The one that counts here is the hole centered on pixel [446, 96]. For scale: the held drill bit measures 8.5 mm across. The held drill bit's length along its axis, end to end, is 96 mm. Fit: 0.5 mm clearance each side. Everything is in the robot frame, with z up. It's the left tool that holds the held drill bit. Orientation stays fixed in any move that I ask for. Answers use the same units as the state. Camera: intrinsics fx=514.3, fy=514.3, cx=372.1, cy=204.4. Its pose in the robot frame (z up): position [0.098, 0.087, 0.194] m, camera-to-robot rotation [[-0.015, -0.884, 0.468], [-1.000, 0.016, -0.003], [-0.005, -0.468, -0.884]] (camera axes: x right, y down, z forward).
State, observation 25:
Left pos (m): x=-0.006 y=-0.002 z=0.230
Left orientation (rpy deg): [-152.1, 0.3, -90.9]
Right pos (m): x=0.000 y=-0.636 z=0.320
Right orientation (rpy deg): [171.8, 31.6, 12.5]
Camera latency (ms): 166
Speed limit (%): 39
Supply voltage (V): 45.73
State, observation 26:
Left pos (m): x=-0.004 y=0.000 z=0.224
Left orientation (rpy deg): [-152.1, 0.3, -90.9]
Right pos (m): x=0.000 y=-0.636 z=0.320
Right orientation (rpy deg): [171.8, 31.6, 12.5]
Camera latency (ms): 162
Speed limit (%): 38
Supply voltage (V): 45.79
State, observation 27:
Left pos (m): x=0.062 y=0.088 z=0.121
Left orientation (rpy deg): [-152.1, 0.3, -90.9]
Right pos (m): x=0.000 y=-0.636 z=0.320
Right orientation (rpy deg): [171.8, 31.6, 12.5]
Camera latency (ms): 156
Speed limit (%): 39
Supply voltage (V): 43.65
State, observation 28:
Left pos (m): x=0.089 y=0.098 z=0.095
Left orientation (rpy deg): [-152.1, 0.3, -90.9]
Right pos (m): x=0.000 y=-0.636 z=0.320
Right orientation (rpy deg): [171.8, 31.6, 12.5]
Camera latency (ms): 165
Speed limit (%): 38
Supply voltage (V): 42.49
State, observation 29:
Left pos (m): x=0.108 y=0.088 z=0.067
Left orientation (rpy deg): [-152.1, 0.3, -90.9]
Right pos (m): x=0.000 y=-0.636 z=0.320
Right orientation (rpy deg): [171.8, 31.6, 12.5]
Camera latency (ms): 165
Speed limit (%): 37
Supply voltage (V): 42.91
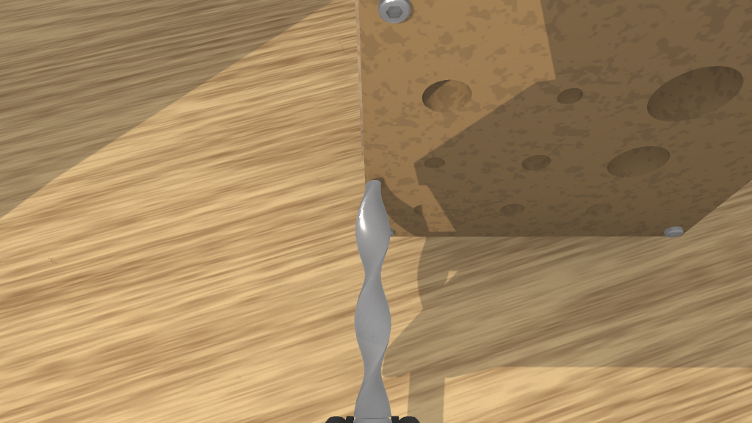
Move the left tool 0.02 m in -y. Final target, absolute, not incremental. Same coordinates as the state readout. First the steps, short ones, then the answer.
Now at x=0.108 y=0.088 z=0.067
Move by x=0.000 y=-0.020 z=0.000
x: 0.108 + 0.000 = 0.108
y: 0.088 - 0.020 = 0.068
z: 0.067 + 0.000 = 0.067
=> x=0.108 y=0.068 z=0.067
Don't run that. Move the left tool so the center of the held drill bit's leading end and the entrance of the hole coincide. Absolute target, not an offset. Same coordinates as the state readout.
x=0.109 y=0.074 z=0.099
